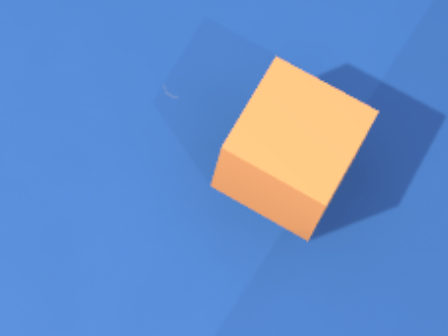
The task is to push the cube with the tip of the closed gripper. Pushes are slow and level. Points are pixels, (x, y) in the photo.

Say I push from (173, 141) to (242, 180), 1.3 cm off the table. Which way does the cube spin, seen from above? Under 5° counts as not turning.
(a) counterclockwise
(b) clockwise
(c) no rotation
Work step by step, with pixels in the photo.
In the photo, it goes mostly right.
The center of mass is at (292, 149). Projected to the push's height, it's at (288, 158).
The push's line passes below the center of mass.
Pushing right, below the center of mass, turns it counterclockwise.
Answer: a
